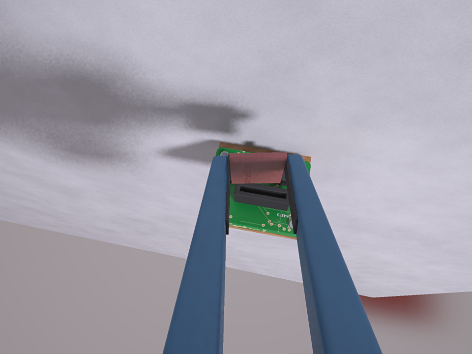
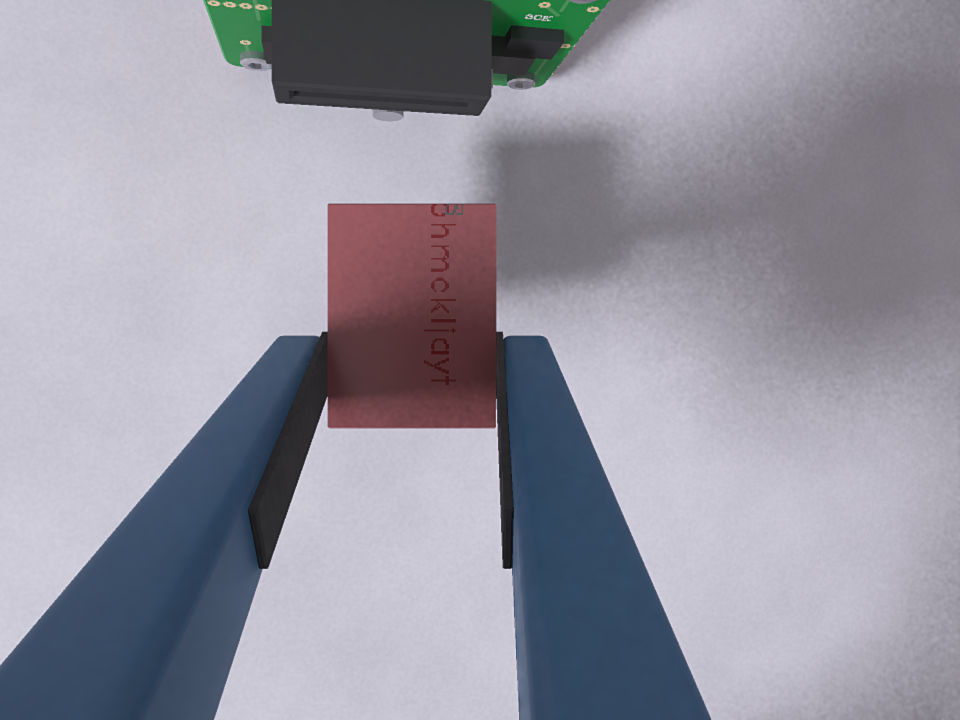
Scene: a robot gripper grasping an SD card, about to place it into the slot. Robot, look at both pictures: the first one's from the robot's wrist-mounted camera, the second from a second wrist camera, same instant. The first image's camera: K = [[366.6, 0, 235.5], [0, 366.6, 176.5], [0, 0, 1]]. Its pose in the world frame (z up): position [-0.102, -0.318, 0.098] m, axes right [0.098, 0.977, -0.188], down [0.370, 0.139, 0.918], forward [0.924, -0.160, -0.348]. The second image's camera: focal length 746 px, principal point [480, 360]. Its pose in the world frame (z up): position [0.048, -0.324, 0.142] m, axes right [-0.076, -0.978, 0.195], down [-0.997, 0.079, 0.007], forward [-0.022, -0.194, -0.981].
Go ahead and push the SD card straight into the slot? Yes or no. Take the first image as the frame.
No. Twist the SD card 11° clockwise, as seen from its tail end. Shift the SD card 4 mm to the right. Then push it straight in.

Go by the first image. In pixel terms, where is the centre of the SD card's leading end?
[255, 181]

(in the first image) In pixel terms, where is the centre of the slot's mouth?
[262, 191]

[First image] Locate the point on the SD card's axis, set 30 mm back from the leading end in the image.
[257, 156]

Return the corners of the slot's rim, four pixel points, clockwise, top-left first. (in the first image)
[240, 185], [286, 193], [285, 198], [239, 190]

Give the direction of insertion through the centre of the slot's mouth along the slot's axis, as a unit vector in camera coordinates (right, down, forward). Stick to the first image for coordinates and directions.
[0.02, 0.36, 0.93]

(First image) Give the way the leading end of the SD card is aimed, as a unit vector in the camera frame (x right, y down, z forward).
[0.02, 0.36, 0.93]

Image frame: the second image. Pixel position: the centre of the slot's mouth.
[382, 101]

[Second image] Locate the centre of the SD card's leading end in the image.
[412, 204]

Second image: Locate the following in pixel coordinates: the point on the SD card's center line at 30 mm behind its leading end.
[412, 413]

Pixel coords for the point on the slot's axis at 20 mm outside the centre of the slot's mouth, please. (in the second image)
[382, 242]

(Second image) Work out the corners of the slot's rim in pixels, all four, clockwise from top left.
[292, 92], [470, 103], [466, 110], [293, 99]

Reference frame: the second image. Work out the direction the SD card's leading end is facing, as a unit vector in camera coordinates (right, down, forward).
[0.00, -1.00, -0.01]

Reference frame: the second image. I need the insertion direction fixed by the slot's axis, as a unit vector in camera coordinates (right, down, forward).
[0.00, -1.00, -0.01]

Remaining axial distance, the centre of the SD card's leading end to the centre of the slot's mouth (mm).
15 mm

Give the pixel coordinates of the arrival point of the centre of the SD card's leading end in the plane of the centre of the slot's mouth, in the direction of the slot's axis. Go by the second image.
[412, 103]

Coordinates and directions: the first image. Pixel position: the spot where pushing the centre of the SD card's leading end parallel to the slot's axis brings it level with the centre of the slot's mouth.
[255, 190]

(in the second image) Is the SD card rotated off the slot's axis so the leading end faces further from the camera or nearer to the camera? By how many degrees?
0°
